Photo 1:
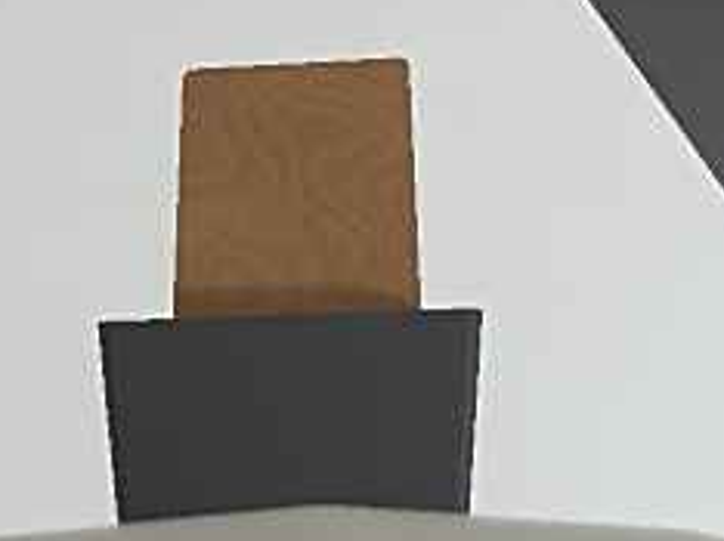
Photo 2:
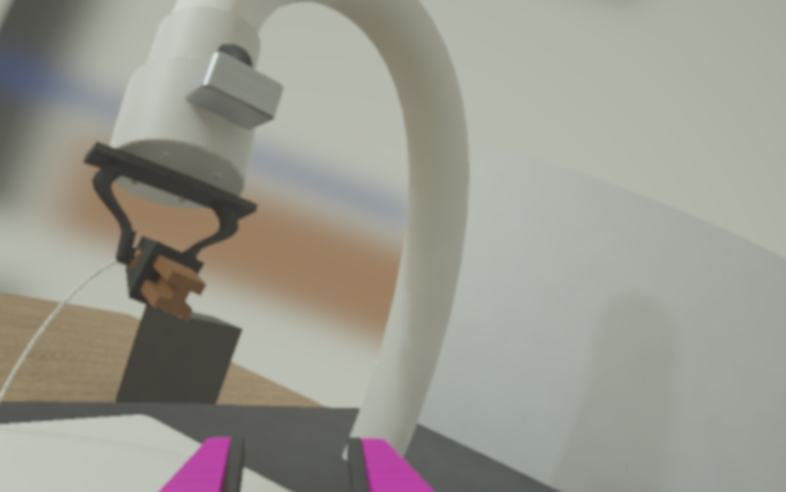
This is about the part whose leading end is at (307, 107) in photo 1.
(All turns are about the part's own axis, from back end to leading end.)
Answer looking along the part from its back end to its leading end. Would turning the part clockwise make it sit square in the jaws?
yes
